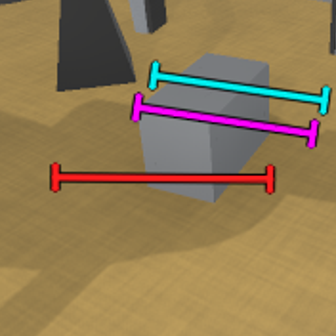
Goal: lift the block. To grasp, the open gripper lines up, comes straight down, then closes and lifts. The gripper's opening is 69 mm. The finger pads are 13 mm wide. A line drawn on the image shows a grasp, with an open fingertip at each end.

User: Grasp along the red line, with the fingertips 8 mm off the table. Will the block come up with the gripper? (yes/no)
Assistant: no
